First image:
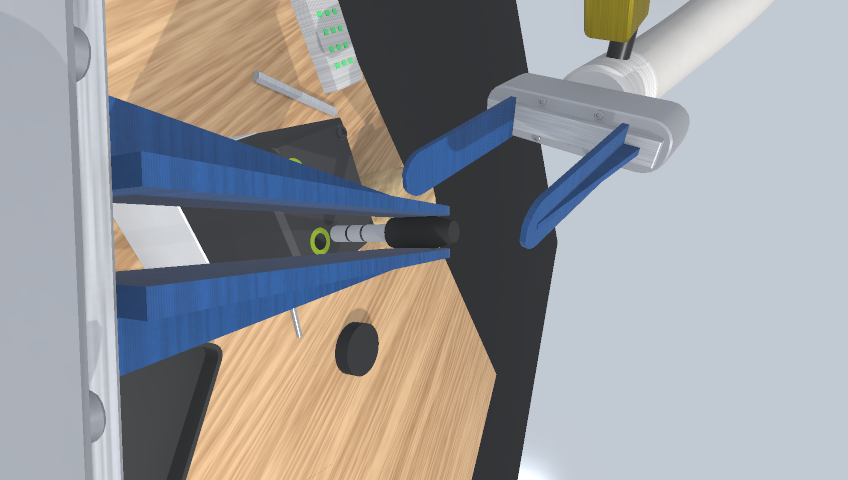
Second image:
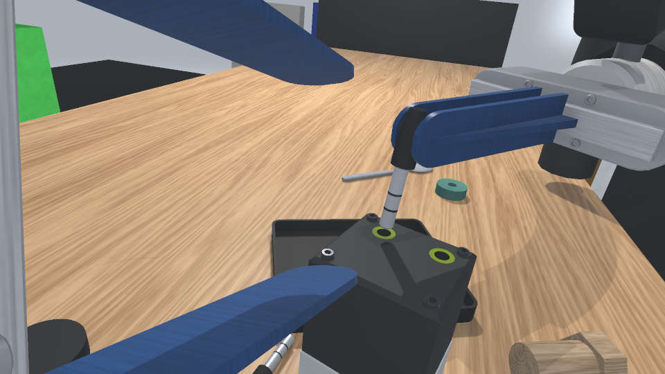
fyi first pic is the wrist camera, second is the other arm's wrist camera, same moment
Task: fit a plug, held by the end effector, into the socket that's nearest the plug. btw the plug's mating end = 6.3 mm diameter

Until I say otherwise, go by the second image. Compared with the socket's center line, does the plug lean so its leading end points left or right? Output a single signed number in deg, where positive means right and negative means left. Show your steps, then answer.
Leading end at x=385, y=226
50 mm back along its center line: x=415, y=119
If it were straight, that would be at x=404, y=119
The difference has a component of 10.8 px right
At about 2.53 px/mm, that's 10.8 / 2.53 = 4.3 mm
Its rear end leans asin(4.3 / 50) = 5° that way, so its leading end points left
=> -5

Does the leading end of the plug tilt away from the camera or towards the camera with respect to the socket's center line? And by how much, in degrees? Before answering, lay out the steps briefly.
Leading end at x=385, y=226
50 mm back along its center line: x=415, y=119
If it were straight, that would be at x=404, y=119
The difference has a component of 2.5 px away from the camera
At about 0.64 px/mm, that's 2.5 / 0.64 = 3.9 mm
Its rear end leans asin(3.9 / 50) = 4° that way, so its leading end points towards the camera
=> 4° towards

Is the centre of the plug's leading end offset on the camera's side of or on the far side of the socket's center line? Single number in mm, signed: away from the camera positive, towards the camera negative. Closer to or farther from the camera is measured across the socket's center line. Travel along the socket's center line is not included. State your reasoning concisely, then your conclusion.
The second image: leading end at x=385, y=226, socket at x=383, y=232
The first image: leading end at x=334, y=233, socket at x=320, y=241
Let g be the gap along the axis, d the offset away from the second image's camera, and s the offset to the right in the second image
s ≈ 0.4 mm
In the second image it looks 2.7 mm out along the axis: 0.85 g + 0.52 d = 2.7
In the first image it looks 5.5 mm out along the axis: 0.73 g - 0.45 d - 0.51 s = 5.5
Solving: g = 5.5 mm, d = -3.8 mm
=> -3.8
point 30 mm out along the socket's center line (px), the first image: x=383, y=241
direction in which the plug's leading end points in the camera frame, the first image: [-0.82, 0.00, 0.57]
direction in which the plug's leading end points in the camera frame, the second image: [-0.19, 0.91, 0.37]
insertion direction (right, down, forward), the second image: [-0.09, 0.90, 0.43]
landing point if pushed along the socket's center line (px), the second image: x=383, y=236
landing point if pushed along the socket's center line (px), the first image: x=324, y=234

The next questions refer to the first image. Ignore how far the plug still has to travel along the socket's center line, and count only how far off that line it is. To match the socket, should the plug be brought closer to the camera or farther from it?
Closer

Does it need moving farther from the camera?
No.
